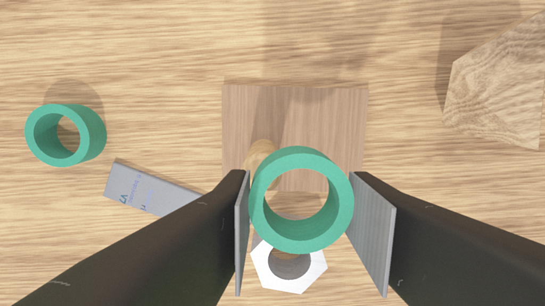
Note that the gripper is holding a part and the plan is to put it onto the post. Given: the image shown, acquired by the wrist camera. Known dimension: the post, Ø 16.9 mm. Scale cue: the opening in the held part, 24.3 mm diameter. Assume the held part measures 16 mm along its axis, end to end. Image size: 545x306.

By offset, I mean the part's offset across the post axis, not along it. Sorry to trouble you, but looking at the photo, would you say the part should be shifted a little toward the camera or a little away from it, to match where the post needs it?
toward
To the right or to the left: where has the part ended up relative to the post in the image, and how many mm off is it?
To the right, 13 mm
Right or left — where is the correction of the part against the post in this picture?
Left
